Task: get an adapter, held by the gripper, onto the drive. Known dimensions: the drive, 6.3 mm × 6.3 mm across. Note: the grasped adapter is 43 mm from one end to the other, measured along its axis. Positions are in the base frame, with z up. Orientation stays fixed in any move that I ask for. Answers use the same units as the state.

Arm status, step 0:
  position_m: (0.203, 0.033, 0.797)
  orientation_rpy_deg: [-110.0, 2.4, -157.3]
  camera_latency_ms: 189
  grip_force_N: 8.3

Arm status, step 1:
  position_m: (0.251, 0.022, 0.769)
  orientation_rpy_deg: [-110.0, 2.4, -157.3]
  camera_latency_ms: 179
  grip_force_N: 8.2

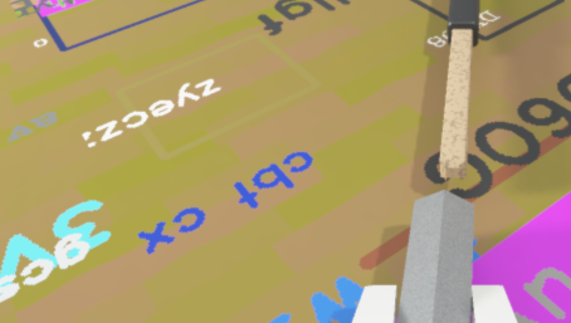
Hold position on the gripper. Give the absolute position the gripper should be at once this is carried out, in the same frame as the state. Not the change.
(0.251, 0.022, 0.769)
